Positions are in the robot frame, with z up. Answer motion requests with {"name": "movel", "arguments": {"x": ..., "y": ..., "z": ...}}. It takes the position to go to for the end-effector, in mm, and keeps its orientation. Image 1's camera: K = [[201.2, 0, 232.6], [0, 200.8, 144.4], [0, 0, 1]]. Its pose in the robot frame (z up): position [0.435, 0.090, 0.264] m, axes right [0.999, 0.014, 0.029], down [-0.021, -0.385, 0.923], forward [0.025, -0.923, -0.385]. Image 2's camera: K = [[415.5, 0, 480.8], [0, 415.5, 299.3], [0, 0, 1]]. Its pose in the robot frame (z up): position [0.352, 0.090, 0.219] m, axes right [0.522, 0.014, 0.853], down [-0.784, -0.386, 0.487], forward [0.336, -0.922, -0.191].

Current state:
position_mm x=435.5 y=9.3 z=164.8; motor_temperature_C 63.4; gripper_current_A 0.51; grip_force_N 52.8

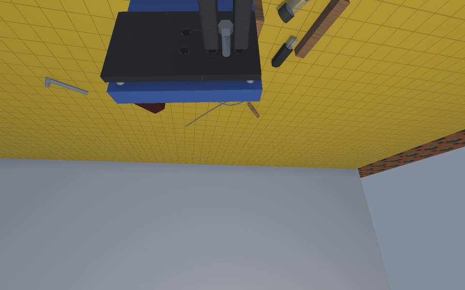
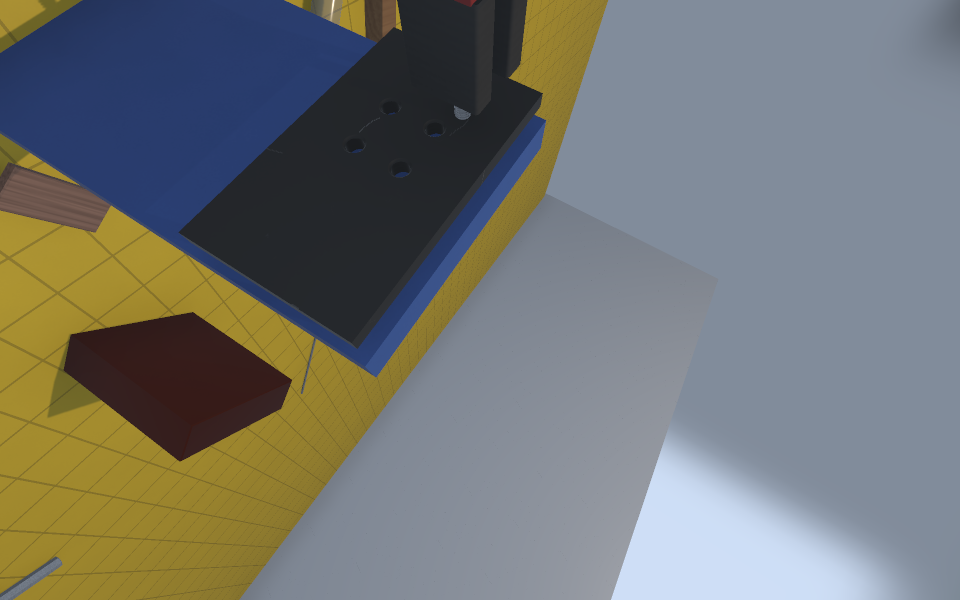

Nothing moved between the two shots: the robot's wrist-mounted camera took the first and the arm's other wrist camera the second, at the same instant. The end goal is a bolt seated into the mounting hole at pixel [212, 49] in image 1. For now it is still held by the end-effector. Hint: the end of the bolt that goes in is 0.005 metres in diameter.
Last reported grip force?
52.8 N
